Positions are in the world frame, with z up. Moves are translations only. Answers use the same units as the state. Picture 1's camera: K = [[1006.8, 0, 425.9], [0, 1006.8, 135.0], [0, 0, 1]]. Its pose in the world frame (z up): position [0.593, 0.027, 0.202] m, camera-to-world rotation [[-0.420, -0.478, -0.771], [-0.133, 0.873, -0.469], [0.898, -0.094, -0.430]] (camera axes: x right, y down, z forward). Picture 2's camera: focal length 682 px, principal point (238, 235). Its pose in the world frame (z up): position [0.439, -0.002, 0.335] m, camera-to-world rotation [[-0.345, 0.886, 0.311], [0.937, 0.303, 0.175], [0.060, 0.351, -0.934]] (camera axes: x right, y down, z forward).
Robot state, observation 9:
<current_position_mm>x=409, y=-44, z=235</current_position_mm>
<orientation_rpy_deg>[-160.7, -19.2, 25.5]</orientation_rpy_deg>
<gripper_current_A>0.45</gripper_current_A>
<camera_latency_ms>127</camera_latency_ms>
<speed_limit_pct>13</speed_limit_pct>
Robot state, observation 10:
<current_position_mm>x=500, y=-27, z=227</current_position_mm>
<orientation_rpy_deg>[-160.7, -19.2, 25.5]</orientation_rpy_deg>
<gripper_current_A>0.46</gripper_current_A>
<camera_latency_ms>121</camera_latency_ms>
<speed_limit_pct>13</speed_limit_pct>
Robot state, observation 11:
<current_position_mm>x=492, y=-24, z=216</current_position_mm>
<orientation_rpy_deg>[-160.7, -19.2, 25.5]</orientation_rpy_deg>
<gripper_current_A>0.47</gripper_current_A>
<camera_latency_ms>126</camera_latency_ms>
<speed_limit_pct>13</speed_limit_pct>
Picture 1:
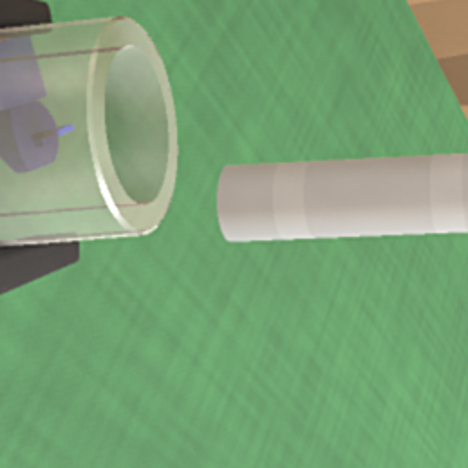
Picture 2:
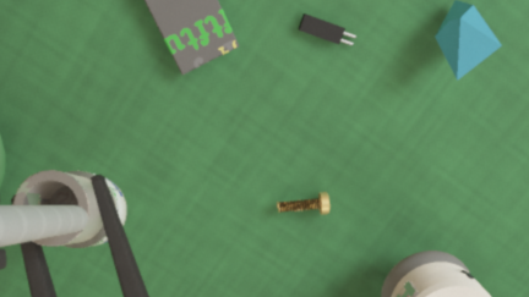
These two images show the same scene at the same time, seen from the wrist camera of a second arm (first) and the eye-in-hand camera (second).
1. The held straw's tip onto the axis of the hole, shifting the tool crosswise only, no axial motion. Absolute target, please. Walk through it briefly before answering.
Now at x=492, y=-24, z=216
Move by x=0, y=-11, z=-2
x: 492 + 0 = 492
y: -24 - 11 = -35
z: 216 - 2 = 214
Final answer: x=492, y=-35, z=214
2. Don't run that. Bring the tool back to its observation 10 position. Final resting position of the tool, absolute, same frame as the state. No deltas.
x=500, y=-27, z=227
